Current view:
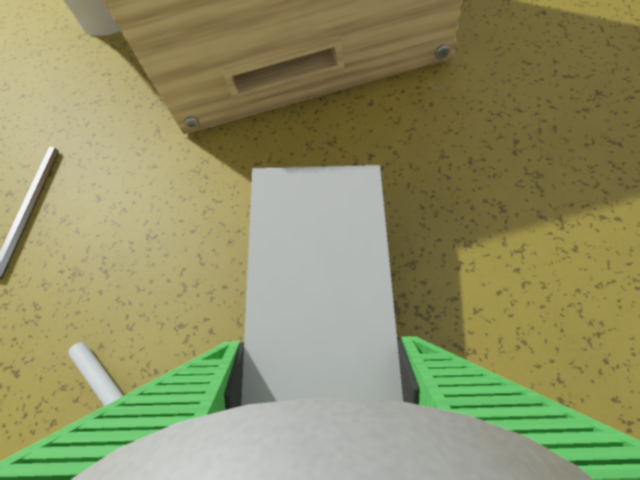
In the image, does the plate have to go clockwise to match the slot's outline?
No.
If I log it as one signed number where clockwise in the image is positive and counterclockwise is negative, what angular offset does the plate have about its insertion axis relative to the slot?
7°
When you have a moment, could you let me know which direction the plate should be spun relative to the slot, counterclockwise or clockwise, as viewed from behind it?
Counterclockwise
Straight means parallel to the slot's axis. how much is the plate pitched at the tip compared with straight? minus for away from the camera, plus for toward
+5°
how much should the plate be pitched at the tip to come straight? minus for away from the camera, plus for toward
-5°
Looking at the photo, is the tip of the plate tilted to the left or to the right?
To the right.
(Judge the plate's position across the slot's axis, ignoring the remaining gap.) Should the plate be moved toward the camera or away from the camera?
away from the camera
